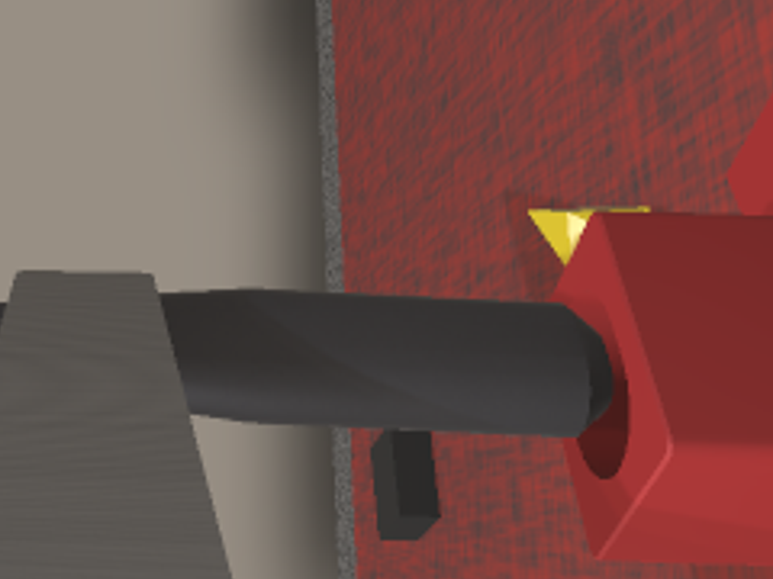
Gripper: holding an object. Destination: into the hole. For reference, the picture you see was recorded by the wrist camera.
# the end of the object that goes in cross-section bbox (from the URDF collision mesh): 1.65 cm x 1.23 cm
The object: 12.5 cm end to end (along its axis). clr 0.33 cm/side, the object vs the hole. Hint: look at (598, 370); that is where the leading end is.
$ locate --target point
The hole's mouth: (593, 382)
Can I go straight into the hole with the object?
Yes. It's lined up and straight, so guide it straight in.
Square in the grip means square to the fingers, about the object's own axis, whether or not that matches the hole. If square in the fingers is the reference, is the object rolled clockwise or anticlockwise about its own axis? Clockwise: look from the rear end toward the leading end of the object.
clockwise
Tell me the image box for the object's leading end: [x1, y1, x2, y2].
[583, 331, 613, 411]
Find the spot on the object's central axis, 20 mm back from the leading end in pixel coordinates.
(435, 363)
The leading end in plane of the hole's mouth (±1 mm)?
yes
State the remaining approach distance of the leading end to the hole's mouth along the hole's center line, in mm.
0.2 mm
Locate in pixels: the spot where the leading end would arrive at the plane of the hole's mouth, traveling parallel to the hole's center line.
(600, 370)
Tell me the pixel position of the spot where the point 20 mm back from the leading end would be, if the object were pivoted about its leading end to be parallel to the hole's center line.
(434, 365)
